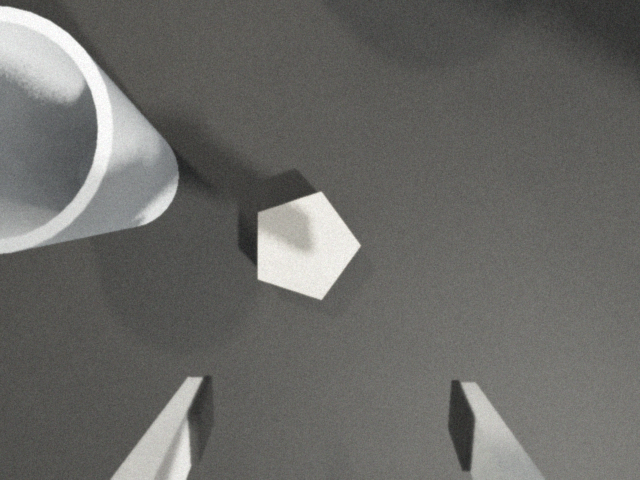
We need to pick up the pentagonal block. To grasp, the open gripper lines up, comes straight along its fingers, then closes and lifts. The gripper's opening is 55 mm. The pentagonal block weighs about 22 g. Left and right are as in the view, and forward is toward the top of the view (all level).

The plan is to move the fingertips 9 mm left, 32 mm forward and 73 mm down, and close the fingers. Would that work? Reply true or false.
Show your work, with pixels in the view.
Open fingertips: [231, 255] and [382, 257]
Their height above the table: 29 mm
Way in: clear.
Between the pads: nothing. They close 5 mm short of it.
Answer: false

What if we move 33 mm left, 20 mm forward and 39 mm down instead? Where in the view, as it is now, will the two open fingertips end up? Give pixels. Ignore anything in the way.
[131, 297] and [311, 300]

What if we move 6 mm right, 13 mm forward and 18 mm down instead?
[250, 332] and [458, 336]
